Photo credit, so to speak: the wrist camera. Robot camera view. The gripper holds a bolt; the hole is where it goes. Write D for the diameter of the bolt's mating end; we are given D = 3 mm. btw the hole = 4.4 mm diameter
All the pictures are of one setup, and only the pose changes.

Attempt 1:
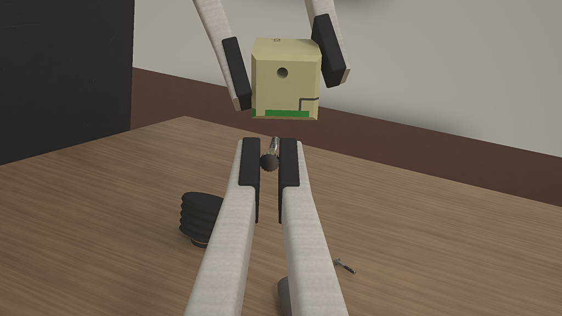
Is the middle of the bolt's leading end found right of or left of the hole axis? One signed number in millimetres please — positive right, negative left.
-2.0

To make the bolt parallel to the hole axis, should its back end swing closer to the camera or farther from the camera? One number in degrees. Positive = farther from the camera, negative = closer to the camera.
2
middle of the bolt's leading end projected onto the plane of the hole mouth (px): [275, 136]
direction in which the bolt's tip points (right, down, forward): [0.09, -0.42, 0.90]

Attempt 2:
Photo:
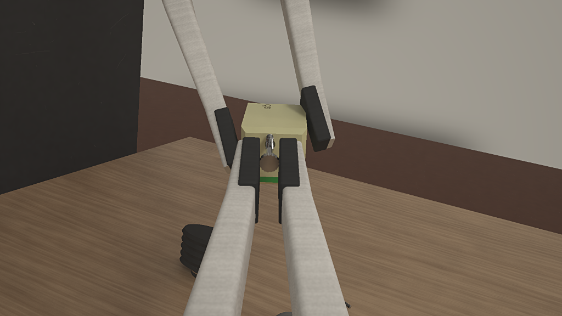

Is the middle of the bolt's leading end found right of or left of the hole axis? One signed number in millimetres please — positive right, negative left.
-0.4

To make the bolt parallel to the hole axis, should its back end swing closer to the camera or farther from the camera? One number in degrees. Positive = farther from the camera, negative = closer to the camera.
-3
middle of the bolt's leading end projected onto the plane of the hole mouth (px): [269, 135]
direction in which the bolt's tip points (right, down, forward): [-0.01, -0.48, 0.88]
